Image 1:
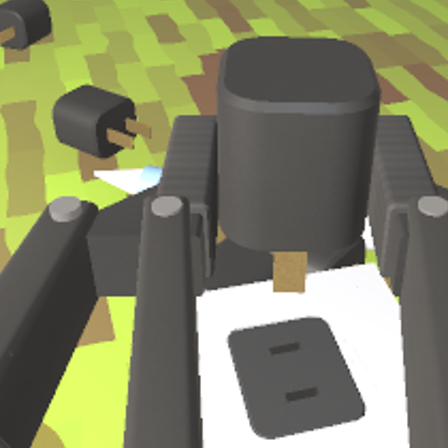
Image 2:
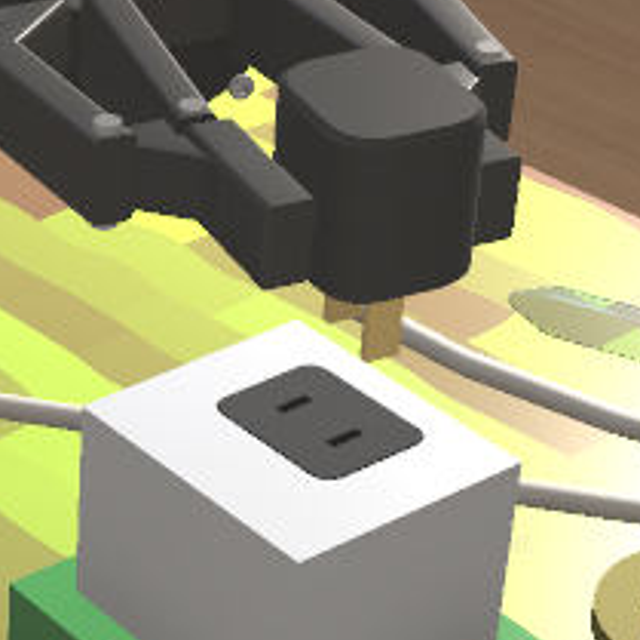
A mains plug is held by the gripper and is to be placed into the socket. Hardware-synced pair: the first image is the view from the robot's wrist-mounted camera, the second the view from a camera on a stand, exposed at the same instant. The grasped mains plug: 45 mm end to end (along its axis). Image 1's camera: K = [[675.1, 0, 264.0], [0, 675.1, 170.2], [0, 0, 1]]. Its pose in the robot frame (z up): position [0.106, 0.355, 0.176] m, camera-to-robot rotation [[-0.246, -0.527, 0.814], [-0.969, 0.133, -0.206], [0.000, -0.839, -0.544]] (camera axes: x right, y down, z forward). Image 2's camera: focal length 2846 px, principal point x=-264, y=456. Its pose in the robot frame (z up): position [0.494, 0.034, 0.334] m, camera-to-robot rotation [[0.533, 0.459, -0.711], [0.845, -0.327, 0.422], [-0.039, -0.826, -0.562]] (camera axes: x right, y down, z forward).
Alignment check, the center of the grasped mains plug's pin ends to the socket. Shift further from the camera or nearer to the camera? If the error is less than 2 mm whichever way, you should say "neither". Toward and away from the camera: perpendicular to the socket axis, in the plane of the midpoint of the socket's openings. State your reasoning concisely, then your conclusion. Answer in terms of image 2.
Image 2: bottom at x=360, y=338, socket at x=319, y=420
Image 1: bottom at x=287, y=270, socket at x=293, y=370
Let g be the gap along the axis, d the offset away from image 2's camera, and s the offset to the right in image 2
s ≈ 5.5 mm
In image 2 it looks 14.0 mm out along the axis: 0.84 g + 0.55 d = 14.0
In image 1 it looks 19.8 mm out along the axis: 0.65 g - 0.68 d + 0.35 s = 19.8
Solving: g = 20.8 mm, d = -6.4 mm
=> Further

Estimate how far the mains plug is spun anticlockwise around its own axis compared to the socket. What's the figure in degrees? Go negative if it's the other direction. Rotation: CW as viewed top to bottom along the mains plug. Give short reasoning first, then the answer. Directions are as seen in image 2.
Across its bottom, its midline runs from x=343, y=342 to x=377, y=334
Matched to the socket, that would run from x=345, y=344 to x=374, y=332
So it's rolled about 14° clockwise
=> -14

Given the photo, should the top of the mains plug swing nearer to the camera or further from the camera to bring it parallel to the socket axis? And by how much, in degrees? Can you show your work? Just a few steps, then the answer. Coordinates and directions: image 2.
If it were straight, the mains plug would be seen about 58° from end-on
It's seen about 57° from end-on
Its top leans 58 - 57 = 1° nearer to the camera, so its bottom points further from the camera
=> Further, 1°

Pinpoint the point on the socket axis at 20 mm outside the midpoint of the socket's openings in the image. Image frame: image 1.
x=296, y=301

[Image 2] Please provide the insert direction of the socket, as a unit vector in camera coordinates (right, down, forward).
[0.04, 0.83, 0.56]

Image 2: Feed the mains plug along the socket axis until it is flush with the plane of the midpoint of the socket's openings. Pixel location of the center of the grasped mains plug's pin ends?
x=349, y=444

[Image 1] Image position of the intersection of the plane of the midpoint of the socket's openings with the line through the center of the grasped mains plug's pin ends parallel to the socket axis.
x=285, y=341
